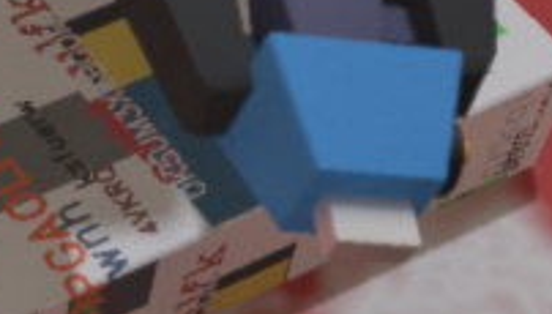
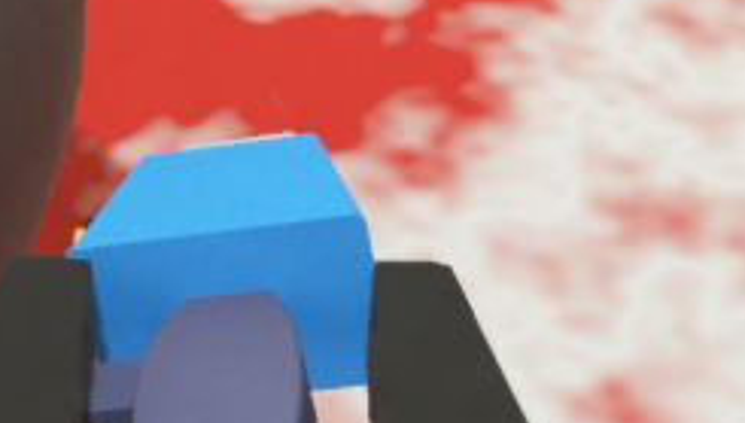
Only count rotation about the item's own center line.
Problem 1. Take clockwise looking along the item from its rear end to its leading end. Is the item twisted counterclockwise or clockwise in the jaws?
Counterclockwise

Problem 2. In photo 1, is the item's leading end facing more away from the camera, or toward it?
Toward
